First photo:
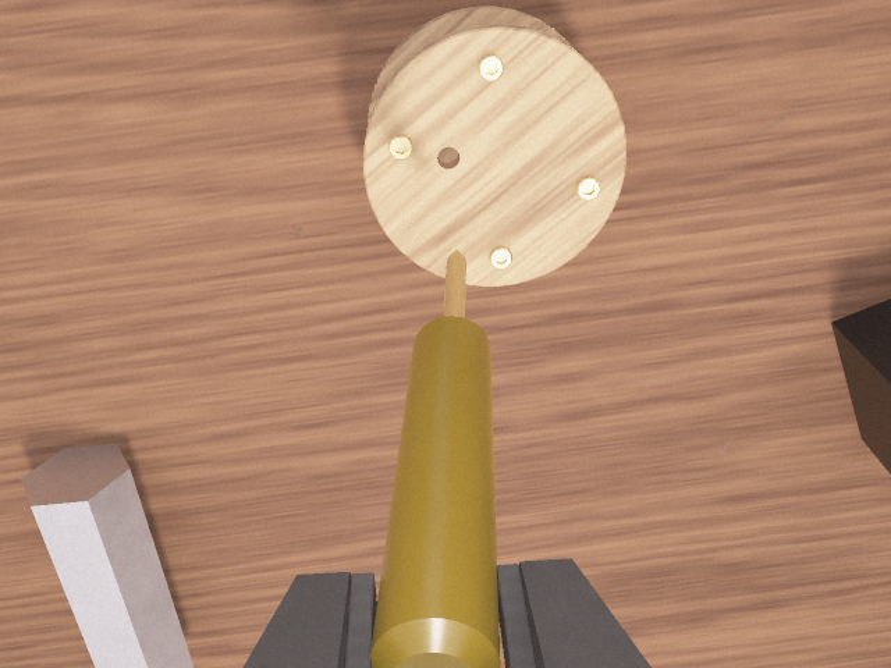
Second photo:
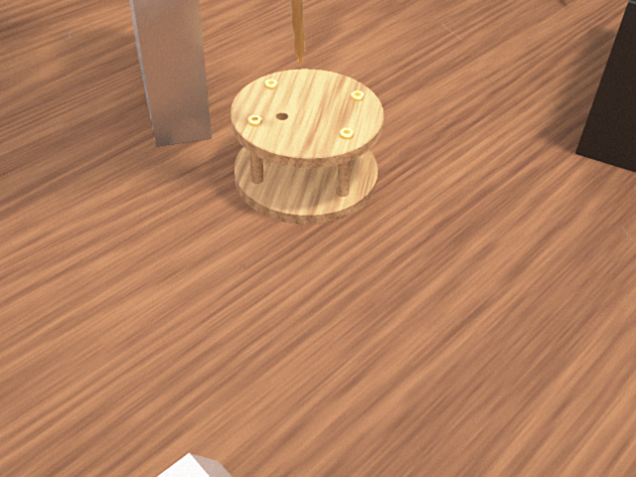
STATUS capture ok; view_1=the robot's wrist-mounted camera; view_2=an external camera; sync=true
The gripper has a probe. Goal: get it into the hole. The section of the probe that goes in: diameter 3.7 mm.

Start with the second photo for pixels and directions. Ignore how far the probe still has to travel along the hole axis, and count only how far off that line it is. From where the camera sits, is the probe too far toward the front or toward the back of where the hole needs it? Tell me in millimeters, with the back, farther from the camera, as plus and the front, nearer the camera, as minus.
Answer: -8.3 mm
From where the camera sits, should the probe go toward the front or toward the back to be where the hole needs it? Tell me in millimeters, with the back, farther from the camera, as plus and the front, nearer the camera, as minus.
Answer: +8.3 mm
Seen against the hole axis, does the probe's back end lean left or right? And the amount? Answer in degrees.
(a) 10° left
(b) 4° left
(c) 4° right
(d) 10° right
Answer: b
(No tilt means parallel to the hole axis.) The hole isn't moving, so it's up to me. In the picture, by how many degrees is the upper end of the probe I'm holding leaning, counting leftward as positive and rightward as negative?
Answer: 4°
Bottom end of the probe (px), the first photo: [457, 251]
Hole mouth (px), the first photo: [448, 158]
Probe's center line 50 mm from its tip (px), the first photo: [450, 380]
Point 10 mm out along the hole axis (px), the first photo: [451, 172]
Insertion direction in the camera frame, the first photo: [-0.05, -0.48, 0.87]
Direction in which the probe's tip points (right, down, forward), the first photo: [0.03, -0.47, 0.88]
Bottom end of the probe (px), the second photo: [300, 65]
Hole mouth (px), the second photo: [282, 116]
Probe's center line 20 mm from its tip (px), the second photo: [297, 11]
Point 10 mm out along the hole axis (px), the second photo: [281, 93]
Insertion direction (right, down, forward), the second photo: [-0.03, 0.71, 0.70]
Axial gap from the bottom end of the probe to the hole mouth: 26.7 mm
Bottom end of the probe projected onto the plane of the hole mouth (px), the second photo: [299, 129]
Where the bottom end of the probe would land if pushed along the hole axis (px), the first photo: [450, 204]
